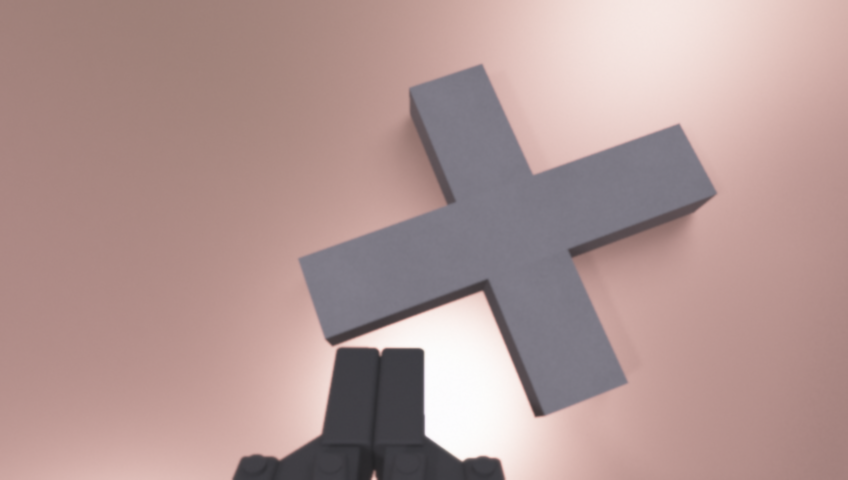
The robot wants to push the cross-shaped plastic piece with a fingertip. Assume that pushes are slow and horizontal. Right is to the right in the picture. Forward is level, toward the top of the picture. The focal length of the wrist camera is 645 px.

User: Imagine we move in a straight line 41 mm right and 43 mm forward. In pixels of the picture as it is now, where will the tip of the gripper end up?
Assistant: (533, 206)

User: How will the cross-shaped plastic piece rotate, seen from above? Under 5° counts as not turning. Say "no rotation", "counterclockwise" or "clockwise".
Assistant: no rotation

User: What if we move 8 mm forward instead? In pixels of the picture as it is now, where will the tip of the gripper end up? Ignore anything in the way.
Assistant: (381, 333)
